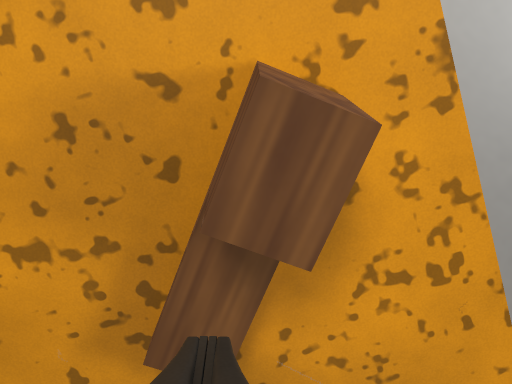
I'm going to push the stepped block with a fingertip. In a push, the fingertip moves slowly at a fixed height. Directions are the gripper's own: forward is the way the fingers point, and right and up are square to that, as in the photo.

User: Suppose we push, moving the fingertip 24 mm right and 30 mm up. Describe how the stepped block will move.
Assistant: It slides, and turns counterclockwise by about 10° (seen from above).

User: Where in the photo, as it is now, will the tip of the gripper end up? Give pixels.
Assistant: (311, 244)

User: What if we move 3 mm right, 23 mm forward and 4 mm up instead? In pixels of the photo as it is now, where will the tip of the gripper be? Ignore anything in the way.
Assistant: (224, 289)

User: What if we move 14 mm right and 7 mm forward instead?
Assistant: (263, 334)

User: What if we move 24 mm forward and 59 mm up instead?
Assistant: (211, 101)
